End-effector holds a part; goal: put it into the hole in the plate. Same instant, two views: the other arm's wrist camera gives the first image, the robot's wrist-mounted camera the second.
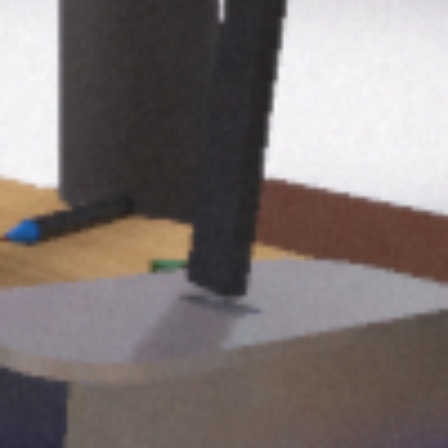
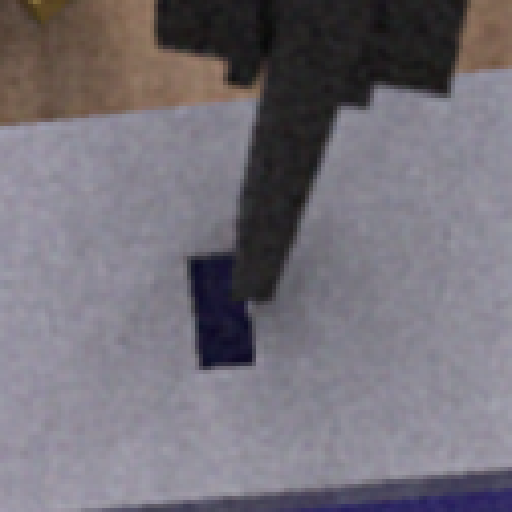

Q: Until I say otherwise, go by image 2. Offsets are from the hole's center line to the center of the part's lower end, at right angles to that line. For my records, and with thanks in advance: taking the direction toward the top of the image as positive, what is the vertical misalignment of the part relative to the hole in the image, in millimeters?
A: +5 mm
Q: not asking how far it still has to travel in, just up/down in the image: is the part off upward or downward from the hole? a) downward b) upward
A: b
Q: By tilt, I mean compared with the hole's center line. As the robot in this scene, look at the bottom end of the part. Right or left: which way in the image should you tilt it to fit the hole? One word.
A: right
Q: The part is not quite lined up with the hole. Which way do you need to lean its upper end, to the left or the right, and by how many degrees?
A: To the left, 3°
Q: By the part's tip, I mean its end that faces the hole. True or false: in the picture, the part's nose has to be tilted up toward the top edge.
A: False
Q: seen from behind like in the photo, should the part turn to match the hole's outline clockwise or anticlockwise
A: anticlockwise
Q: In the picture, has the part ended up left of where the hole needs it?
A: No
